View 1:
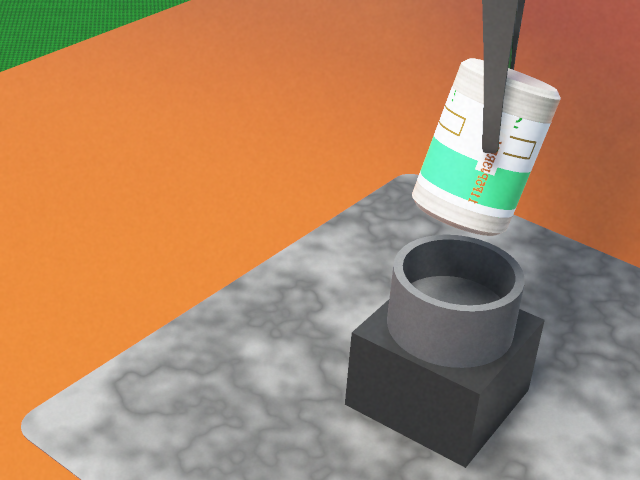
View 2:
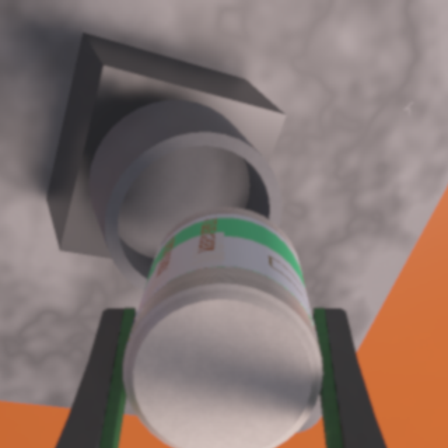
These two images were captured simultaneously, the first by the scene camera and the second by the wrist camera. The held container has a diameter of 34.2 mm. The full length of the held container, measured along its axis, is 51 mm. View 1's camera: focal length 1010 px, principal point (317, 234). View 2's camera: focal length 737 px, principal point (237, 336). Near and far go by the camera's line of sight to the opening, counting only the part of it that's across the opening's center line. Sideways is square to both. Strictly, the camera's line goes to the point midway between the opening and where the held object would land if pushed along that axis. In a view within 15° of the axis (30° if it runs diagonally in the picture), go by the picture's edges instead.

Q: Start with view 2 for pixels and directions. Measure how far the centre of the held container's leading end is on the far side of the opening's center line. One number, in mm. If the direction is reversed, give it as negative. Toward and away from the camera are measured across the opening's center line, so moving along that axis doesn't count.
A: 3.5

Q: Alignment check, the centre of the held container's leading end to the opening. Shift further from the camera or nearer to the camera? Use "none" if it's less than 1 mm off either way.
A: nearer

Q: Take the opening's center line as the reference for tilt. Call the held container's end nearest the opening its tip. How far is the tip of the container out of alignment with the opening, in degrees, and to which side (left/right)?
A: 11 degrees, right

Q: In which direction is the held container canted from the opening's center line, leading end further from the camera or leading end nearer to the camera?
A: further

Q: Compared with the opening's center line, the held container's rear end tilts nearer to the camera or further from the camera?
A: nearer
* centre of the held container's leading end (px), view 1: (457, 216)
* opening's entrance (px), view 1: (458, 270)
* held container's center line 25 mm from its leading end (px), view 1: (484, 148)
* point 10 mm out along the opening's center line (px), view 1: (462, 247)
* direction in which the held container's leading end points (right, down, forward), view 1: [-0.31, 0.90, 0.30]
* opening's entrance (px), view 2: (196, 221)
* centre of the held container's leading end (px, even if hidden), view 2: (226, 277)
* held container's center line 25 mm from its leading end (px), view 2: (224, 320)
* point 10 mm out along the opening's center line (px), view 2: (207, 239)
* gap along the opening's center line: 22.5 mm
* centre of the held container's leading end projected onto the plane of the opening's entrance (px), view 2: (200, 233)
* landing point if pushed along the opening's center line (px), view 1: (448, 270)

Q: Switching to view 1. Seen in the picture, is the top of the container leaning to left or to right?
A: right

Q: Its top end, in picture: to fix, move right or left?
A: left
